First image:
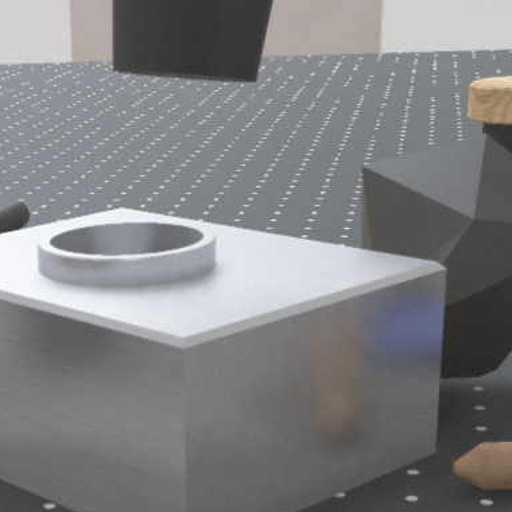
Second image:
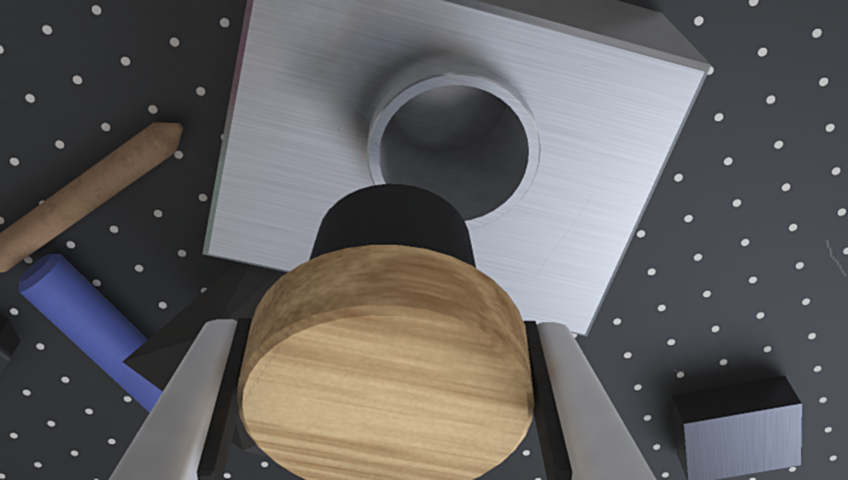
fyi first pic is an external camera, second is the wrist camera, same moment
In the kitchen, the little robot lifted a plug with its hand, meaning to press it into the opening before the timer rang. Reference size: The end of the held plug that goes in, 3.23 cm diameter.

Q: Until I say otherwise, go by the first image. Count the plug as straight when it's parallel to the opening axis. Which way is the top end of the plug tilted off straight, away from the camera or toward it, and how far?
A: Away from the camera, 8 degrees
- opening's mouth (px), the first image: (126, 238)
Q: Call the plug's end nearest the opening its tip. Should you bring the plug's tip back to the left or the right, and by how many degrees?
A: The right, 7°
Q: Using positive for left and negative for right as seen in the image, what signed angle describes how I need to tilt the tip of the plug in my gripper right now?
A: -7°
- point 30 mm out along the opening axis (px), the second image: (463, 223)
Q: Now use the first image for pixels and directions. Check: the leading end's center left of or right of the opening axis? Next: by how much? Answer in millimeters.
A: right, 13 mm
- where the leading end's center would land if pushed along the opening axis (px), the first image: (186, 240)
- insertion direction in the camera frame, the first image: [0.05, 0.92, 0.38]
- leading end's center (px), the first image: (184, 76)
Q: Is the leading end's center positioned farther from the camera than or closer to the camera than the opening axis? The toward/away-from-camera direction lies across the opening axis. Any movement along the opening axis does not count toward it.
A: closer
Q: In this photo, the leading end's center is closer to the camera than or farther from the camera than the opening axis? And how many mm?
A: closer, 4 mm
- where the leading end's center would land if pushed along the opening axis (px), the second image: (394, 168)
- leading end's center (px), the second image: (393, 245)
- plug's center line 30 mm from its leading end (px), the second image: (387, 367)
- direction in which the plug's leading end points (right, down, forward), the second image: [0.01, -0.65, 0.76]
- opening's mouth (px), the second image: (454, 156)
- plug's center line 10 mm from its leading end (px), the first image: (189, 23)
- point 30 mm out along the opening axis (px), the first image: (121, 92)
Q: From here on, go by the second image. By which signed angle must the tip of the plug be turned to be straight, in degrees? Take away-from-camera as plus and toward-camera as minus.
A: +10°
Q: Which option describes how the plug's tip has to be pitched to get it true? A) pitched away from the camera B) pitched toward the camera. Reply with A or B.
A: A
